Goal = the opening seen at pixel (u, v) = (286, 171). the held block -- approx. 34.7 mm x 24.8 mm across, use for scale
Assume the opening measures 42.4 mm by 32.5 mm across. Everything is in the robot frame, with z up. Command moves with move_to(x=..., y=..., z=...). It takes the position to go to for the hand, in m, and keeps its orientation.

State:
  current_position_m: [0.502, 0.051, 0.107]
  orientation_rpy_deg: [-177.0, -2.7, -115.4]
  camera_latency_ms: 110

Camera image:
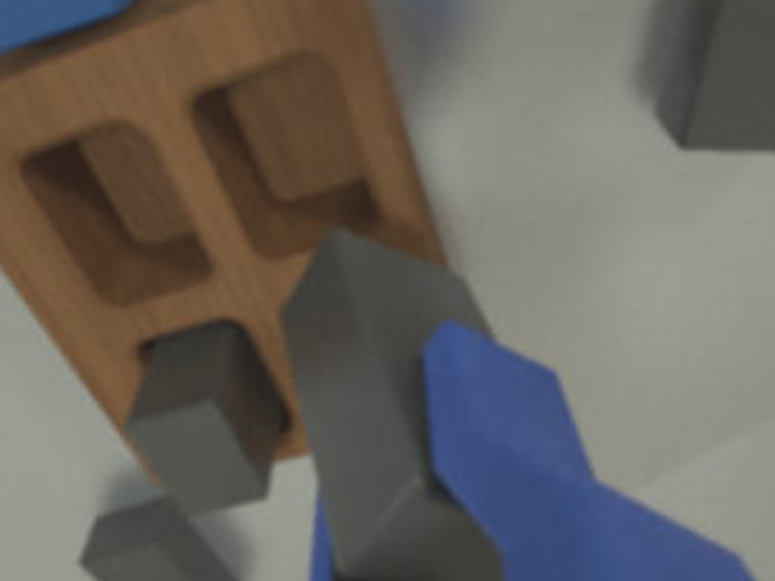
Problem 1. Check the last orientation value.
[-177.0, -2.7, -115.4]
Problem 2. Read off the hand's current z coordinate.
0.107 m
